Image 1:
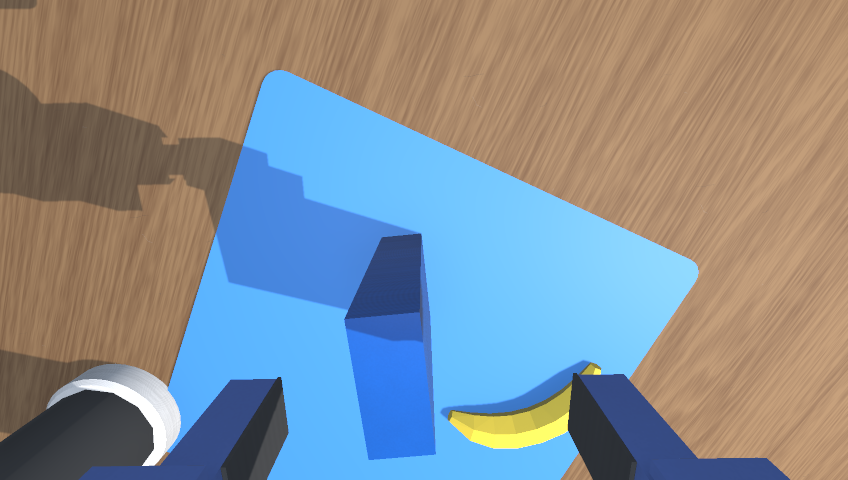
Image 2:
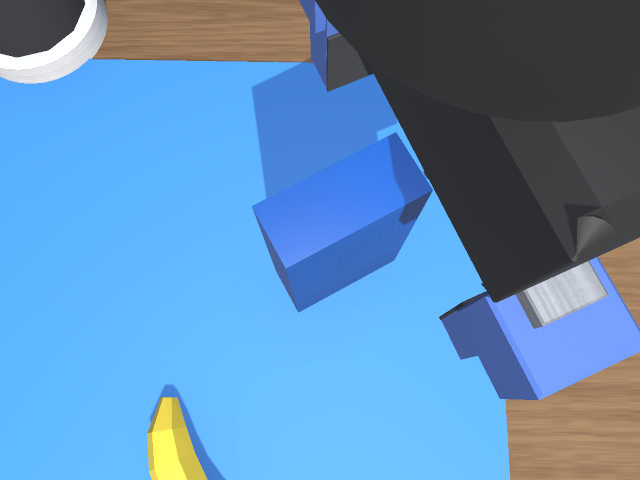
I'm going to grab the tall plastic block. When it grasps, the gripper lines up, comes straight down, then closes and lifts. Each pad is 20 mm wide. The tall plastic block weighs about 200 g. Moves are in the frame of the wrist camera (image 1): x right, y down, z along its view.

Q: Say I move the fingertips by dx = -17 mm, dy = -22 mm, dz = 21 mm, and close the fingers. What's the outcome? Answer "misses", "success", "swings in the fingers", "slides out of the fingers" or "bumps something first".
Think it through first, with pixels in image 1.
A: Open fingertips: (261, 319) and (500, 316)
Their height above the table: 125 mm
Way in: clear.
Between the pads: nothing. They close 2 mm short of it.
Answer: misses
